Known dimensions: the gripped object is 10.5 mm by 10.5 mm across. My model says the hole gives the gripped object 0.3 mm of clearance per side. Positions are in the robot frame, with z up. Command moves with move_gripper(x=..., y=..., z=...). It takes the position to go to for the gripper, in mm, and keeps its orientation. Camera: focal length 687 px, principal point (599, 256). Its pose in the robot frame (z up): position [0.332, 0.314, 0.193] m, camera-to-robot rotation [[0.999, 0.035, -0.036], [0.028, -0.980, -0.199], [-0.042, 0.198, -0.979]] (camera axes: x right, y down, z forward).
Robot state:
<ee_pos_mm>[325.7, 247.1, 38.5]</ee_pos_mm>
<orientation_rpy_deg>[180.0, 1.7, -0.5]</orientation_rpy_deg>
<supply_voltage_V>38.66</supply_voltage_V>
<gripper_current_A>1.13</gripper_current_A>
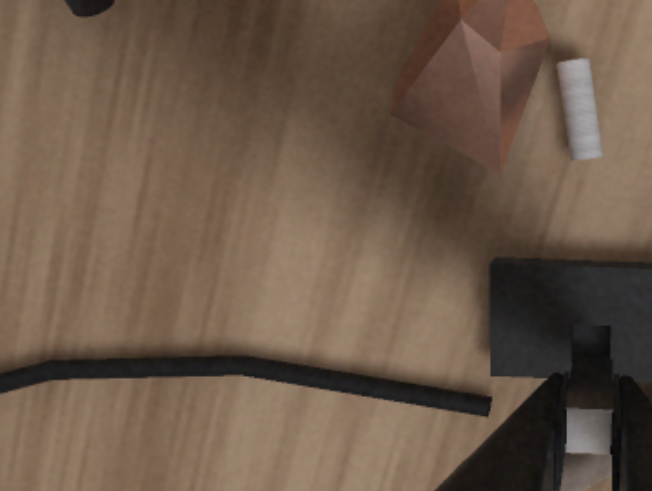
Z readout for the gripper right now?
38.5 mm
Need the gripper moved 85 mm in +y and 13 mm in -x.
move_gripper(x=312.7, y=332.1, z=38.5)
